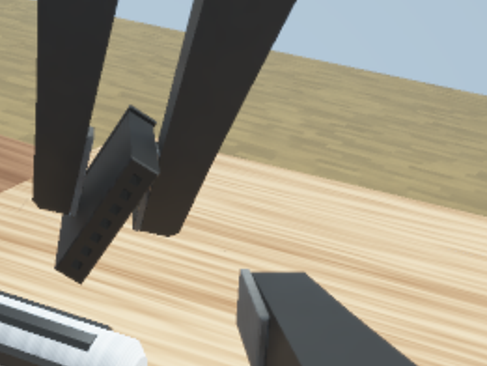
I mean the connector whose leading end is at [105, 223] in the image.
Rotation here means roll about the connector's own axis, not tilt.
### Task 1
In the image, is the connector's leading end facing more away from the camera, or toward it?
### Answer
toward
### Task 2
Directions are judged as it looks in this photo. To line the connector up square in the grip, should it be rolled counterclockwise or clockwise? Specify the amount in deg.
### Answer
counterclockwise, 20 degrees
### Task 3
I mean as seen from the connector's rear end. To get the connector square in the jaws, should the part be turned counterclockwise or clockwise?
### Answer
clockwise
